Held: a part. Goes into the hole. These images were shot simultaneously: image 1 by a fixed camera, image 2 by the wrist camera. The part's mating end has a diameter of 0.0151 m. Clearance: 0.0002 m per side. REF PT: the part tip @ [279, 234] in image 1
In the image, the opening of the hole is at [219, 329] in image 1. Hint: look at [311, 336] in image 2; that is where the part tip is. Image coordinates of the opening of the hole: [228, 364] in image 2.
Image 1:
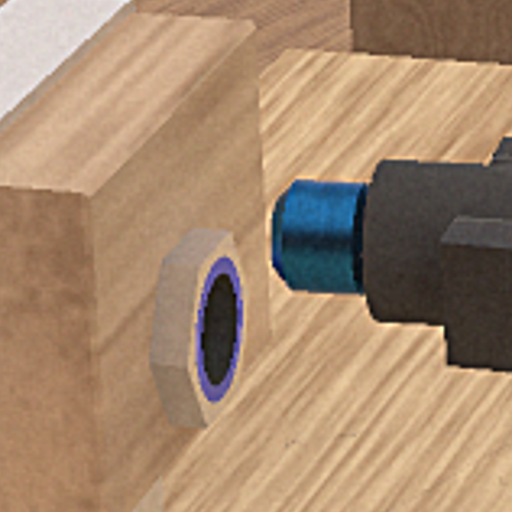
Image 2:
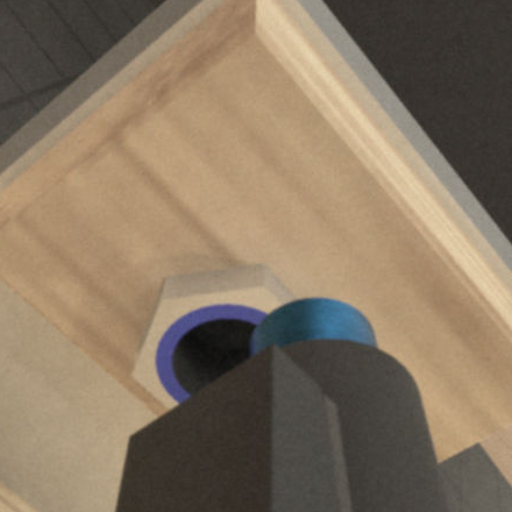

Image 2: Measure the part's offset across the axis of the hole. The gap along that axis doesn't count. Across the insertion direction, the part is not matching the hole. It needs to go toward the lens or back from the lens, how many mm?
Back from the lens, 12.2 mm.
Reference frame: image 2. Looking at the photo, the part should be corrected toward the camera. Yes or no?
No
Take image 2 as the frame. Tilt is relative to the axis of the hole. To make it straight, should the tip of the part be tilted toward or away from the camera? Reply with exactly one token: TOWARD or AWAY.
AWAY
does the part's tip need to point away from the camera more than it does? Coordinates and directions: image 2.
yes
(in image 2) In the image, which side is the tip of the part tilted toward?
Left
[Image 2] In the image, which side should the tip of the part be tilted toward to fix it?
Right
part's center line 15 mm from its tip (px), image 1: [388, 240]
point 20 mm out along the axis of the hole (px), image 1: [359, 342]
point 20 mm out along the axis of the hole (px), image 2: [223, 465]
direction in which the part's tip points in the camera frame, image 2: [0.00, -0.62, 0.78]
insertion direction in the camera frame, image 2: [0.04, -0.59, 0.81]
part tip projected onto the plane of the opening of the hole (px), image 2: [307, 289]
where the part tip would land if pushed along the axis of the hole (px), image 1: [206, 228]
